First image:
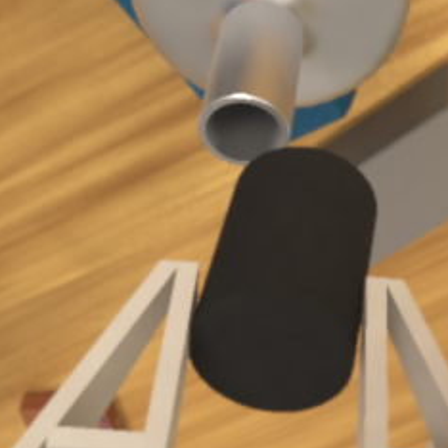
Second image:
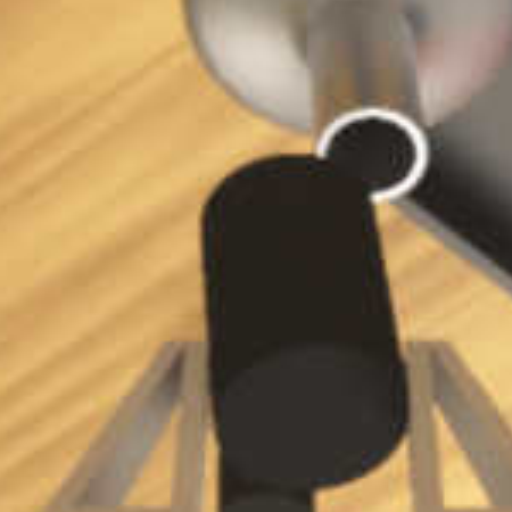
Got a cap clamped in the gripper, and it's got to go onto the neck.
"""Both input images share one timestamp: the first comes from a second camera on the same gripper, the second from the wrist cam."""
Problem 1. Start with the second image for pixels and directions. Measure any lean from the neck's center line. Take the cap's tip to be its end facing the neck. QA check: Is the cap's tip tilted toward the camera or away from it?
The tip is tilted 4° toward the camera.
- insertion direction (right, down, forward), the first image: [0.02, -0.64, 0.77]
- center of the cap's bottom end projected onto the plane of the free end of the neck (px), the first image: [312, 144]
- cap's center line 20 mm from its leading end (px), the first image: [273, 341]
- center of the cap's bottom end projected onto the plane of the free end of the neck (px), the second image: [285, 152]
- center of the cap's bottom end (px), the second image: [287, 220]
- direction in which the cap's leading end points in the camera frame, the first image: [0.08, -0.58, 0.81]
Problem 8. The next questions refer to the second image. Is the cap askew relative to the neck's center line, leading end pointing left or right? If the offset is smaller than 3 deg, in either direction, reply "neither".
left
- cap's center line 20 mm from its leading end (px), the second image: [310, 403]
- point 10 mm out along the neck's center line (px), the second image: [377, 227]
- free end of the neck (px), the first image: [243, 132]
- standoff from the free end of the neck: 10 mm
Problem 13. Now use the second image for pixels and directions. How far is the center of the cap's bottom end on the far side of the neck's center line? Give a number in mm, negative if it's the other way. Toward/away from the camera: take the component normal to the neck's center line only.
-1
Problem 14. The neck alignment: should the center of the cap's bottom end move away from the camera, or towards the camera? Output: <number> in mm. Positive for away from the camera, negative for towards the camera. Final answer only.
1
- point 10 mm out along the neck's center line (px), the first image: [231, 194]
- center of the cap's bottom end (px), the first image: [305, 203]
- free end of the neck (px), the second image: [371, 155]
